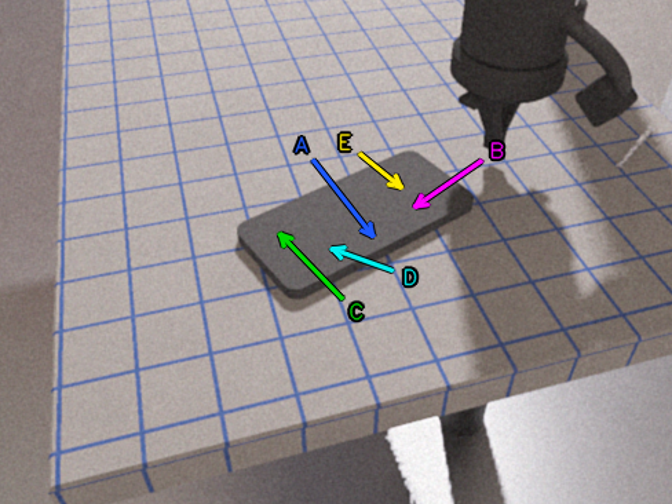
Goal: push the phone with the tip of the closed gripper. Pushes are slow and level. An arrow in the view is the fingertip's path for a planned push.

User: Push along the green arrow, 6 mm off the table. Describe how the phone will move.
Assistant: It slides, and turns clockwise by about 30° (seen from above).
